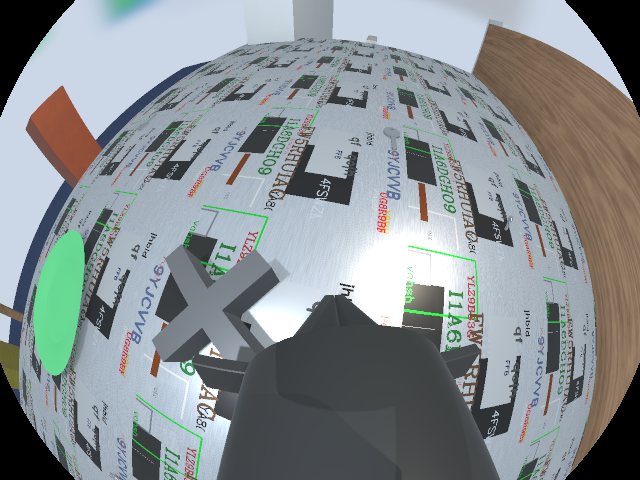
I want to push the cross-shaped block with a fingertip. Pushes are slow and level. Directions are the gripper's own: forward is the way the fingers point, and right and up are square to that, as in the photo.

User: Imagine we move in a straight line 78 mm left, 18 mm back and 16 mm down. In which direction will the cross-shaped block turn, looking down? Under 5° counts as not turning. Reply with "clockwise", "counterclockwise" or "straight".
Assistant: clockwise
